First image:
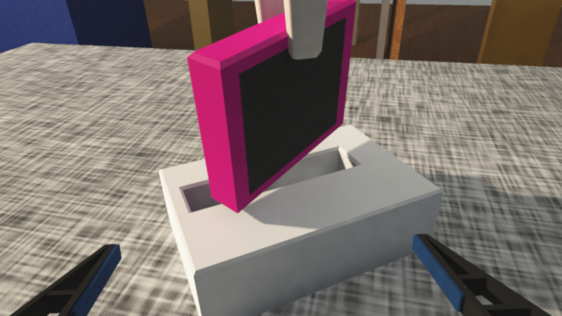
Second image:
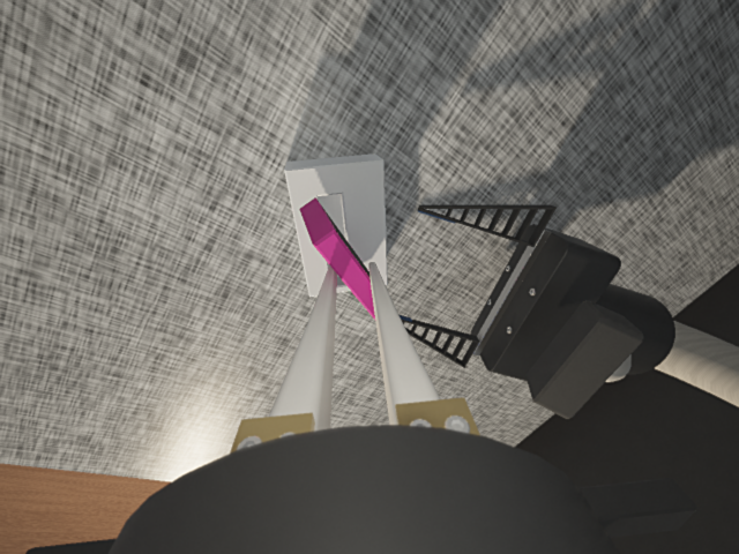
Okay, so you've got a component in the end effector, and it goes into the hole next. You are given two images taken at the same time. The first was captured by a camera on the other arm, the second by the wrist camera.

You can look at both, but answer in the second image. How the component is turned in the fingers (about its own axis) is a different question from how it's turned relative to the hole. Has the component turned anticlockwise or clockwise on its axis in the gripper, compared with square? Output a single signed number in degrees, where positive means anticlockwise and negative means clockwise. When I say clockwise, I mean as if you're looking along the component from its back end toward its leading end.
27
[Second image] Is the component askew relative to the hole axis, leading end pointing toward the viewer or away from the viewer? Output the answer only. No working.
Toward
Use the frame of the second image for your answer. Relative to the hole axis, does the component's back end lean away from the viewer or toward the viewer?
Away
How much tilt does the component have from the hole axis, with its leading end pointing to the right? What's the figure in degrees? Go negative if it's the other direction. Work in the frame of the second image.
-7
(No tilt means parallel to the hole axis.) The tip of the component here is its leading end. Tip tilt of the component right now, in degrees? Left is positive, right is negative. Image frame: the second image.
+7°
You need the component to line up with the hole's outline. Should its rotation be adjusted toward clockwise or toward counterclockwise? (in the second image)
It should be adjusted toward clockwise.
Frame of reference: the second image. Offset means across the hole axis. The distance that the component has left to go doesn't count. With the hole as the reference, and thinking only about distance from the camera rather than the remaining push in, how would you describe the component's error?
Closer to the camera than the target
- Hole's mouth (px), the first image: (273,175)
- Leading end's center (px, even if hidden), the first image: (284,158)
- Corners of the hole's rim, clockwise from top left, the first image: (182,187), (338,147), (358,163), (191,210)
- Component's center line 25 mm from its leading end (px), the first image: (284,105)
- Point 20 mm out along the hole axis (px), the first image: (271,132)
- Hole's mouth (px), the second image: (336,244)
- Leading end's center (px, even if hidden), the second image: (336,241)
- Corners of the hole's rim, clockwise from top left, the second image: (318,196), (341,194), (351,284), (331,287)
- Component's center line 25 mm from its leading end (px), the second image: (345,257)
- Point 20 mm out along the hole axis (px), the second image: (339,256)
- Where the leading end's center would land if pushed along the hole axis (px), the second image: (335,237)
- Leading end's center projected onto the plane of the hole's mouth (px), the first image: (285,172)
